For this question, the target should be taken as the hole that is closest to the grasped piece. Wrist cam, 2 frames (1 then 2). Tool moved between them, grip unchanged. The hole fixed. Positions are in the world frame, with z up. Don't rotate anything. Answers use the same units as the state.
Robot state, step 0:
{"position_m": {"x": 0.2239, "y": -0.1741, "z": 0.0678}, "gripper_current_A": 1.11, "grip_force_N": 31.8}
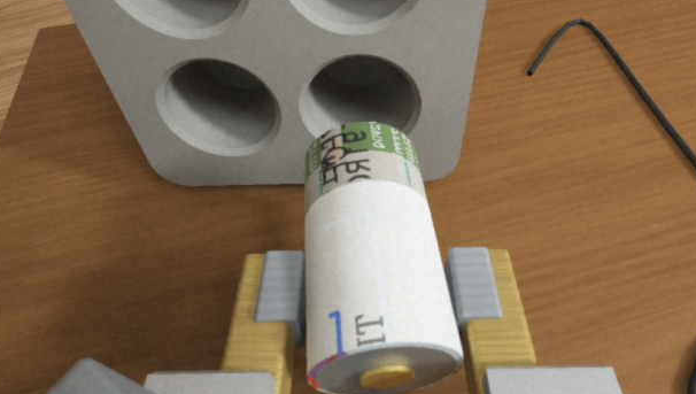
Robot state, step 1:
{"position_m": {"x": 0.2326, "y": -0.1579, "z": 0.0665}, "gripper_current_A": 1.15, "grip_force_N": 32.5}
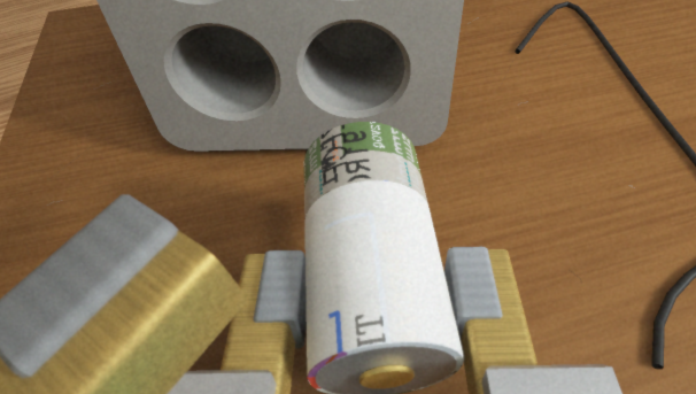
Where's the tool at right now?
{"x": 0.2326, "y": -0.1579, "z": 0.0665}
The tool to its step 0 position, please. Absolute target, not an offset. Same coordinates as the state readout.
{"x": 0.2239, "y": -0.1741, "z": 0.0678}
